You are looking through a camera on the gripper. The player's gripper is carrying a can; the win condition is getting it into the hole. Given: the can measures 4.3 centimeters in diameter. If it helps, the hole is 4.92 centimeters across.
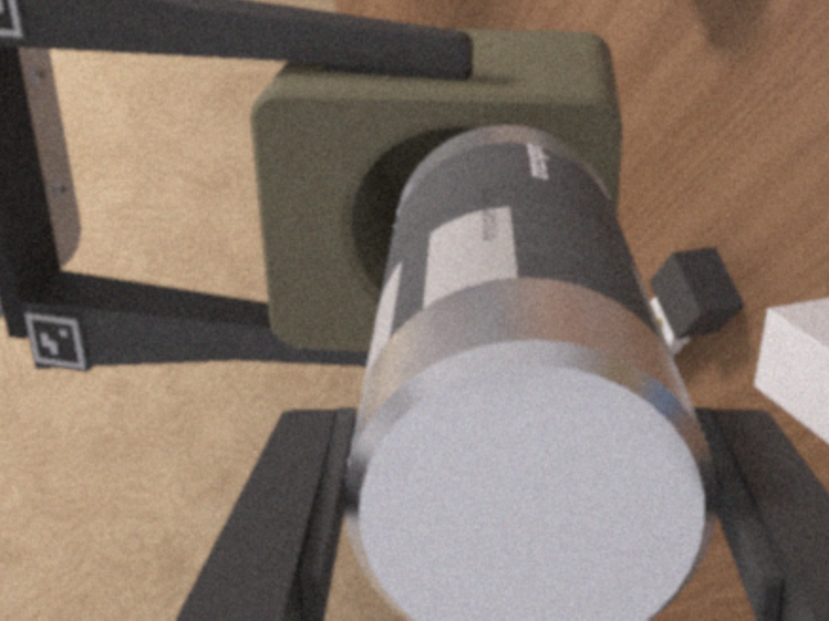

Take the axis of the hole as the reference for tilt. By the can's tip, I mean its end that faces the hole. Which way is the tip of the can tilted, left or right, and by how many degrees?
Left, 4 degrees

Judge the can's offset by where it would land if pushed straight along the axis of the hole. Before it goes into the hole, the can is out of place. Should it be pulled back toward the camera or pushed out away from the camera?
Pushed out

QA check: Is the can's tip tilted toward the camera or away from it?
The tip is tilted 7° away from the camera.

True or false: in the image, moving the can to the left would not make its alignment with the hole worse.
True
